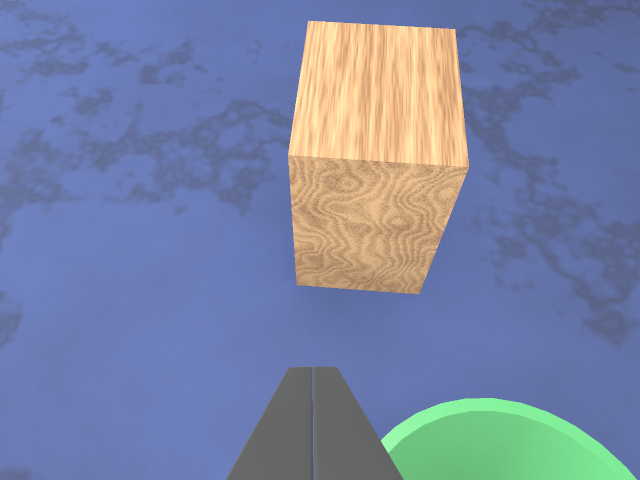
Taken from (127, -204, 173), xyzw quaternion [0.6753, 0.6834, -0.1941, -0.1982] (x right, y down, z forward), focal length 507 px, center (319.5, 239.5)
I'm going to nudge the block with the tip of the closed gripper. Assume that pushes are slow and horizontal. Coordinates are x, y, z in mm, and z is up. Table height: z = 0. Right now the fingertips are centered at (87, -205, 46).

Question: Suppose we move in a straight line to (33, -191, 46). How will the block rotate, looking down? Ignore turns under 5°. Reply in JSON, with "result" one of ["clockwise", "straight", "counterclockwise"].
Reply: {"result": "straight"}

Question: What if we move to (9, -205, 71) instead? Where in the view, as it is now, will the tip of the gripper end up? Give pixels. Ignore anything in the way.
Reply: (317, 84)

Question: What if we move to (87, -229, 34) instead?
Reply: (224, 386)
